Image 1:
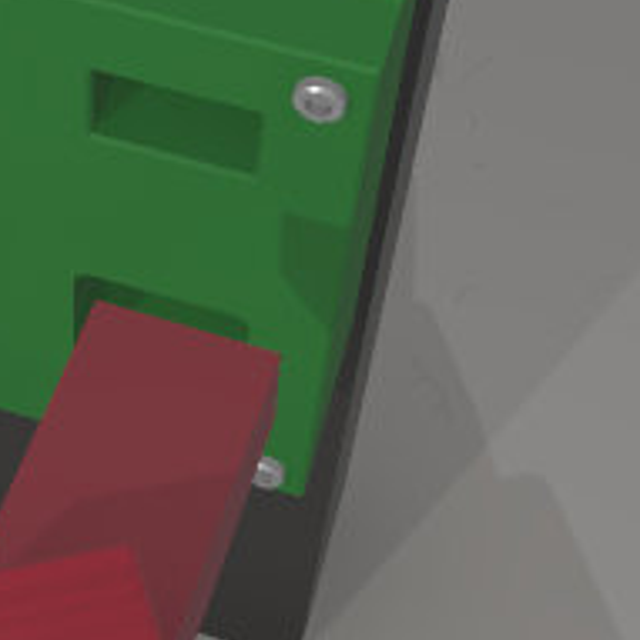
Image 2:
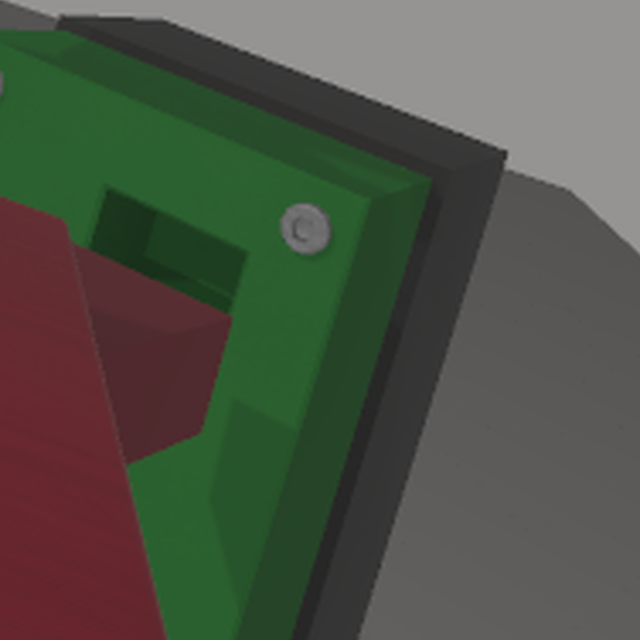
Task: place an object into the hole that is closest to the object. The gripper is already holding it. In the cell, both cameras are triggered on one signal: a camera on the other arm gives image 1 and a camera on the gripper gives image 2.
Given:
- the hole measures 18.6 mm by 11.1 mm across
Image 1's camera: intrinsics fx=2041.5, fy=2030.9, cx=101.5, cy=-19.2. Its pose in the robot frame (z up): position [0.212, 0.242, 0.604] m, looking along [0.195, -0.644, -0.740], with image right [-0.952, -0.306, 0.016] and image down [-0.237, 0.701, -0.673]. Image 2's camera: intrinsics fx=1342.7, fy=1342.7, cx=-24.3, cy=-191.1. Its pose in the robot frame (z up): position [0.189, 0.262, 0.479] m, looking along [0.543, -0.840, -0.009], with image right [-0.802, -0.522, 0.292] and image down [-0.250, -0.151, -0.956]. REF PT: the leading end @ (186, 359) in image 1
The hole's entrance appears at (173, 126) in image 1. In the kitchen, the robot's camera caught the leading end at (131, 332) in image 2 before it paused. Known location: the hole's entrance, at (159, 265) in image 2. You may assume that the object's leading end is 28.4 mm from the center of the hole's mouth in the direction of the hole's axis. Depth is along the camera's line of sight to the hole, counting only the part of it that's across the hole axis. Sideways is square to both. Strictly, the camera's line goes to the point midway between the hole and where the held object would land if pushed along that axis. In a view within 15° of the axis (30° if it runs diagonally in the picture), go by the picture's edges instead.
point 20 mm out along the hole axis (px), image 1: (116, 274)
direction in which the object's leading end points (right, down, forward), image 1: [0.35, -0.66, 0.67]
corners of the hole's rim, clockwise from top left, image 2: (105, 188), (245, 254), (216, 347), (78, 275)
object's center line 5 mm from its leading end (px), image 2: (107, 338)
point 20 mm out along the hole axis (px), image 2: (81, 291)
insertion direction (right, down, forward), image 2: [0.52, 0.15, 0.84]
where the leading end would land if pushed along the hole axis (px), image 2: (237, 288)
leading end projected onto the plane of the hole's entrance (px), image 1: (261, 139)
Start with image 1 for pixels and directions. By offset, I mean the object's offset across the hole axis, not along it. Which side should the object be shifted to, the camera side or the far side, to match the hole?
The far side, 3 mm.
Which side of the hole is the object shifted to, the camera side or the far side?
The camera side, 3 mm.
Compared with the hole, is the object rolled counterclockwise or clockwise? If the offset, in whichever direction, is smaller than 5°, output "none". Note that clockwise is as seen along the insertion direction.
none
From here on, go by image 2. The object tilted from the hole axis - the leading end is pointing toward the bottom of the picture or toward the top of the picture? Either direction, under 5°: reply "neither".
neither
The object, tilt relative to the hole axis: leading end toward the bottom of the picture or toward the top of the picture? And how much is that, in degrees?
3° down
